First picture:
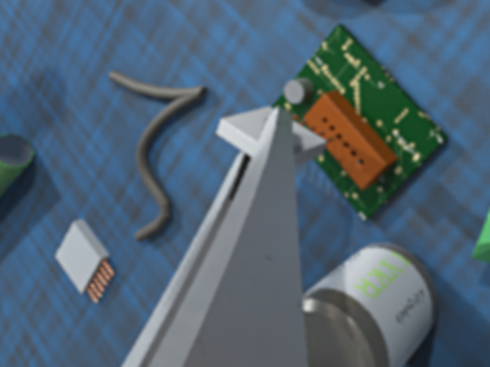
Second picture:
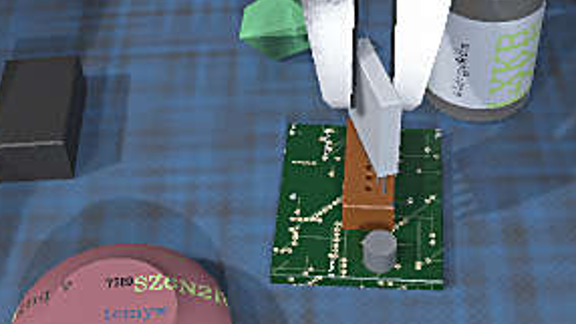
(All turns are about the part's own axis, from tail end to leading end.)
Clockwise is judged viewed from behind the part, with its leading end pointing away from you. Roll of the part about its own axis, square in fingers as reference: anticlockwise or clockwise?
Anticlockwise

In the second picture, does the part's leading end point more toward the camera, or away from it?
Away

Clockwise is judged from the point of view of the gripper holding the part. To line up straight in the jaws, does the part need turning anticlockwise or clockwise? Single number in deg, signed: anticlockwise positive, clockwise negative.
-20.1
